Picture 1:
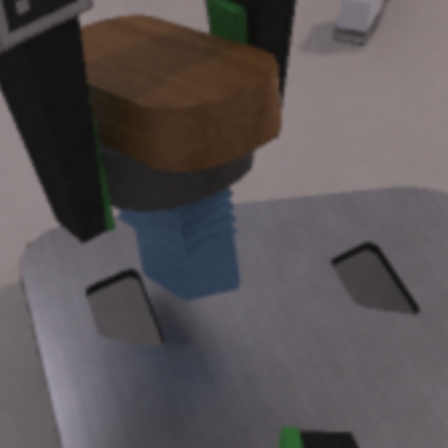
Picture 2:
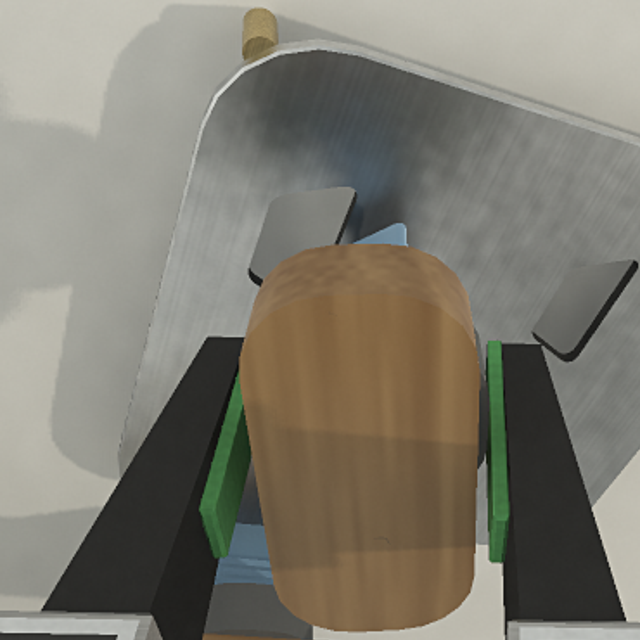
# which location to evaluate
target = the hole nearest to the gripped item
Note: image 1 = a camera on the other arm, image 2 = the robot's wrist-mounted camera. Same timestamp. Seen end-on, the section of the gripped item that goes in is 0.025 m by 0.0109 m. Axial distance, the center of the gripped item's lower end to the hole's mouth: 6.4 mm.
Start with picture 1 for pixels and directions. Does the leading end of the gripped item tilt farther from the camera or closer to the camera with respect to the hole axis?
closer
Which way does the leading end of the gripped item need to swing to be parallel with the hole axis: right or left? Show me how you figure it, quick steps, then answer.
Leading end at (184, 277)
30 mm back along its center line: (161, 140)
If it were straight, that would be at (193, 144)
The difference has a component of 31.4 px left
At about 5.39 px/mm, that's 31.4 / 5.39 = 5.8 mm
Its back end leans asin(5.8 / 30) = 11° that way, so its leading end points right
=> left
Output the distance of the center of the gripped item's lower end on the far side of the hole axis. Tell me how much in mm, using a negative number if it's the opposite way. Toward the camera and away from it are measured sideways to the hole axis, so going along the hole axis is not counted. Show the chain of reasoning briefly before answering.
Picture 1: leading end at (184, 277), hole at (121, 308)
Picture 2: leading end at (374, 289), hole at (297, 246)
Let g be the gap along the axis, d the offset away from picture 1's camera, and s the offset to the right in picture 1
s ≈ 12.5 mm
In picture 1 it looks 6.5 mm out along the axis: 0.79 g + 0.61 d - 0.02 s = 6.5
In picture 2 it looks 7.5 mm out along the axis: 0.61 g - 0.66 d + 0.44 s = 7.5
Solving: g = 6.4 mm, d = 2.8 mm
=> 2.8
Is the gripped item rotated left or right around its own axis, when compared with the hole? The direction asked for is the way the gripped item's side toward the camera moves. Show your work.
Across its leading end, its midline runs from (163, 287) to (204, 266)
Matched to the hole, that would run from (159, 283) to (208, 270)
So it's rolled about 22° right
=> right
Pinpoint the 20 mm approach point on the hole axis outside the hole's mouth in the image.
(123, 226)
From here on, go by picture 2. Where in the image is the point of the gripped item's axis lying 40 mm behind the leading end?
(369, 452)
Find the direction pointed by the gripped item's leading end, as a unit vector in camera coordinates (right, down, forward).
[-0.07, -0.55, 0.84]
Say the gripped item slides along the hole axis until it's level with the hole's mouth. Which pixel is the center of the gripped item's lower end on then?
(370, 265)
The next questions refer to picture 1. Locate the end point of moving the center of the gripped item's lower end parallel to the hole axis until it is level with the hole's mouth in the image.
(182, 302)
